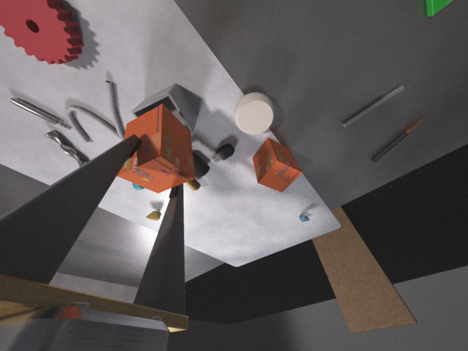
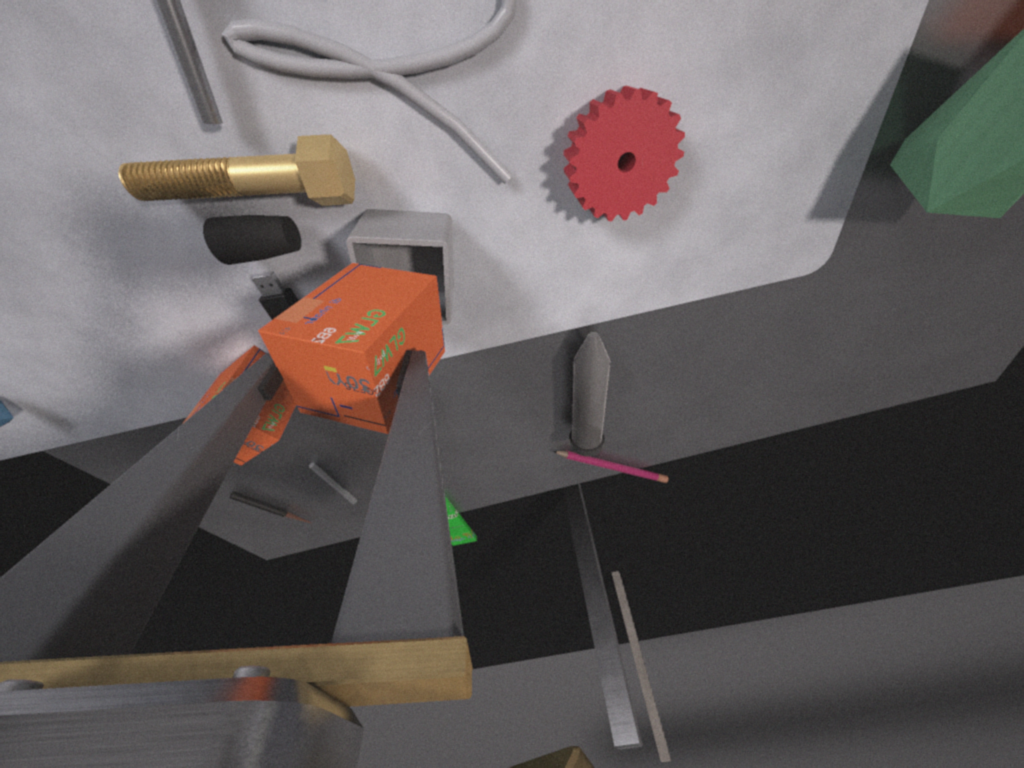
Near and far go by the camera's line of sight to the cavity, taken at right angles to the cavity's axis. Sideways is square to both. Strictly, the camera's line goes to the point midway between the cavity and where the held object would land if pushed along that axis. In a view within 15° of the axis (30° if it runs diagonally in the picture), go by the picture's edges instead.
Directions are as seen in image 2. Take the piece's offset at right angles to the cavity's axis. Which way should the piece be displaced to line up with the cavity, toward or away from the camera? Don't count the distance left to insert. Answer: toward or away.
toward

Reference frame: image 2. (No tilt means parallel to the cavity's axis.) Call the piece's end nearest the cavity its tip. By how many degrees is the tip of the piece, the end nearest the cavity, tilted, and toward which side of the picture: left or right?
18.5° to the right

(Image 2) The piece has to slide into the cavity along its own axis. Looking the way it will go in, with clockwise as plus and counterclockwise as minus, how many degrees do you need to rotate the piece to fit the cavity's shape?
+3.0°

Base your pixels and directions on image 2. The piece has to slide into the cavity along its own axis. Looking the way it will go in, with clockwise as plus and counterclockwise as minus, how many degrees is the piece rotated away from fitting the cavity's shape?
-3.0°

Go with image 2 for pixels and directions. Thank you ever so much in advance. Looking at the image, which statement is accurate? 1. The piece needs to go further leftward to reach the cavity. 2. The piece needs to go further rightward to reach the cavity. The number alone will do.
1

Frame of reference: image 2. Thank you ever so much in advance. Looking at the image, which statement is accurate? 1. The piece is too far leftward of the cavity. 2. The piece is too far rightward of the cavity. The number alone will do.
2

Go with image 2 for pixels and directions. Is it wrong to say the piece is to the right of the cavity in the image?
No
